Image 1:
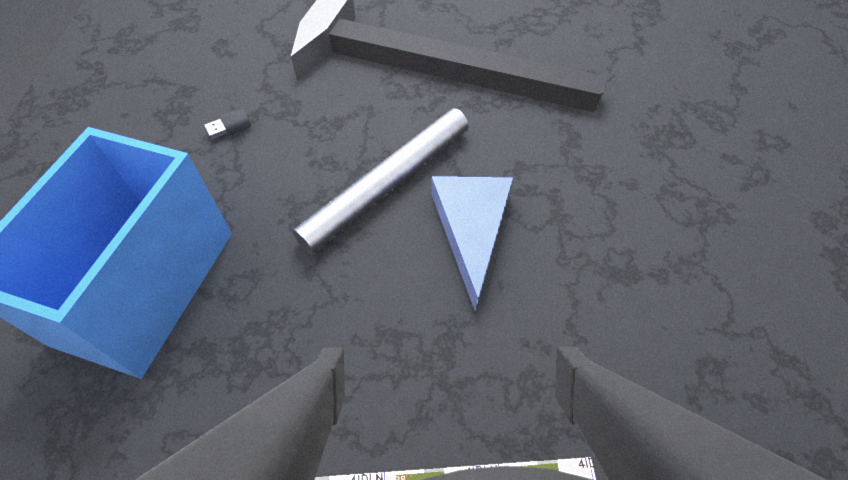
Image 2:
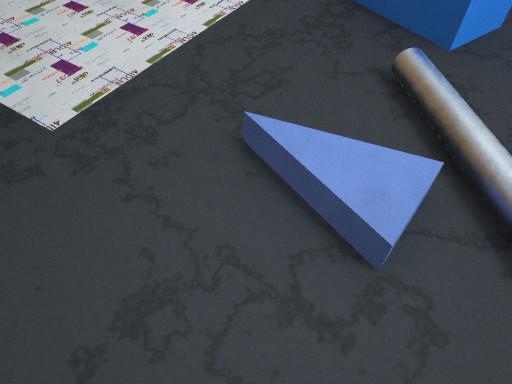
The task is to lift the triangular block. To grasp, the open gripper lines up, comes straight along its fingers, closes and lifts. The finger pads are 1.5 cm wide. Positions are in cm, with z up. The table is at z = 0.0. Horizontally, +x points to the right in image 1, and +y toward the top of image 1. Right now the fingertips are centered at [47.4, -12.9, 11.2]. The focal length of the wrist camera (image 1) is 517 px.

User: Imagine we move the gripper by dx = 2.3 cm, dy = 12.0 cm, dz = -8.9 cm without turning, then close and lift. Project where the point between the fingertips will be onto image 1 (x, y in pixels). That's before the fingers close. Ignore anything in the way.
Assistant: [476, 222]

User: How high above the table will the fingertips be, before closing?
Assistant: 2.3 cm

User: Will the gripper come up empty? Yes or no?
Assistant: Yes

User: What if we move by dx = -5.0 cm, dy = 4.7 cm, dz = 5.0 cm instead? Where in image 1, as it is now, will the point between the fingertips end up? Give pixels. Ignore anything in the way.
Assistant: [281, 157]

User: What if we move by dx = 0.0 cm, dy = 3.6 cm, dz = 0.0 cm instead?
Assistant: [447, 274]

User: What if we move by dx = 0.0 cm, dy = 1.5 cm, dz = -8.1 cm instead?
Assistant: [440, 398]

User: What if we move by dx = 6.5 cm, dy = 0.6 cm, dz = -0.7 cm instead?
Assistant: [639, 363]
